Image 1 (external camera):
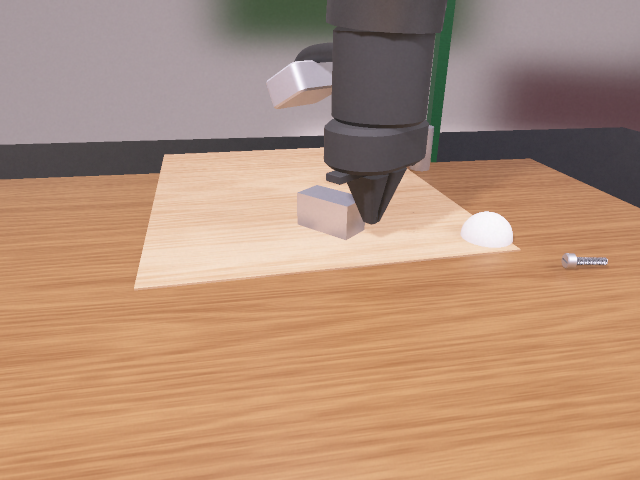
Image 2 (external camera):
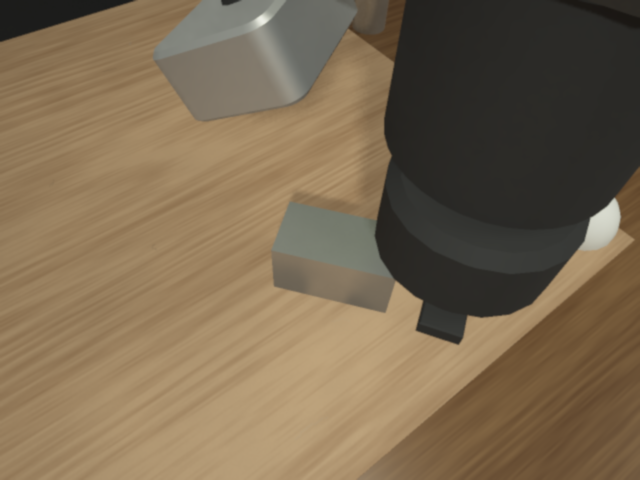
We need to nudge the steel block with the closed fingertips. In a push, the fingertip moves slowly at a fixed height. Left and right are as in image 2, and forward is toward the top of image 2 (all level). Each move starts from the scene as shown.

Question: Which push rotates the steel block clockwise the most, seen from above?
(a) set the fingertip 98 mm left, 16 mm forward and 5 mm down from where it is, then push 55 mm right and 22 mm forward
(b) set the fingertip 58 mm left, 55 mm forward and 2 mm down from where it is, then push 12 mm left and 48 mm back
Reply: (a)
